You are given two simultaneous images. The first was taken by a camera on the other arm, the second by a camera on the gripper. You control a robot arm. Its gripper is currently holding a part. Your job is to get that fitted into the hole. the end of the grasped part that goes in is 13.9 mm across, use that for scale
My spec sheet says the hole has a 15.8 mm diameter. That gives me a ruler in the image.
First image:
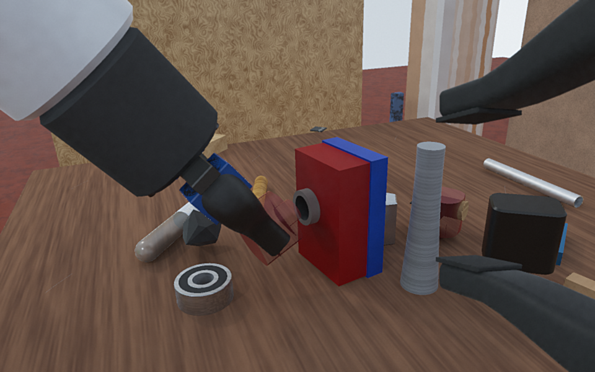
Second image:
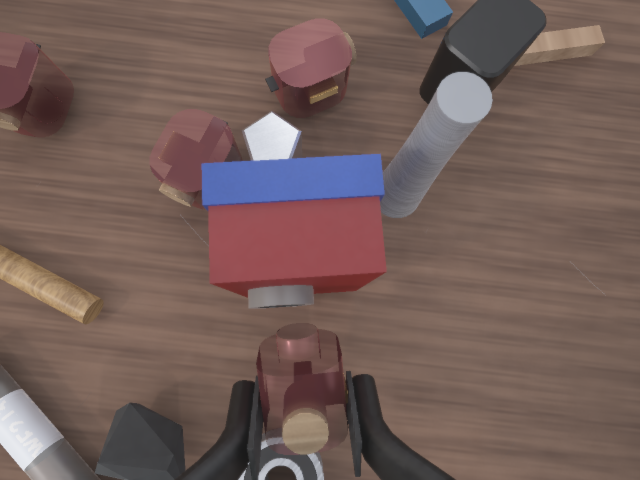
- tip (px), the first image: (293, 208)
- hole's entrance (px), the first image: (302, 208)
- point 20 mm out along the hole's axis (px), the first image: (273, 216)
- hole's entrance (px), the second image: (281, 306)
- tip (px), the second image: (296, 330)
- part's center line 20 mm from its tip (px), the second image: (302, 387)
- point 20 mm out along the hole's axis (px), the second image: (284, 367)
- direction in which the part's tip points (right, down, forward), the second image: [-0.09, -0.98, -0.19]
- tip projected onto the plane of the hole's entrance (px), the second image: (295, 304)
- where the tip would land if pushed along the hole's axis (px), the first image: (305, 204)

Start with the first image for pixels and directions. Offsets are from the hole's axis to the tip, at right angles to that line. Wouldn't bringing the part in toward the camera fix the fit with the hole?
No

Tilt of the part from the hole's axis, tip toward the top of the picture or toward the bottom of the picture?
up

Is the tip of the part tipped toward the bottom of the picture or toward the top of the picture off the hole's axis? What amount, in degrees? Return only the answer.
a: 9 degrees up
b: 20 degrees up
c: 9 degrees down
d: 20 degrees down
b

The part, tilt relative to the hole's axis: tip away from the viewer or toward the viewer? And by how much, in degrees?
9 degrees toward

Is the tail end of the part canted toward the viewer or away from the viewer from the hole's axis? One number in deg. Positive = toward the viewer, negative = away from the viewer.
-9

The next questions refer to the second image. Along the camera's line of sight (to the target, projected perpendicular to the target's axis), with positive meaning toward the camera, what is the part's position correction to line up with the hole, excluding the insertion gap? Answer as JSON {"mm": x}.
{"mm": -4}

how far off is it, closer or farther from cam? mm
closer, 4 mm
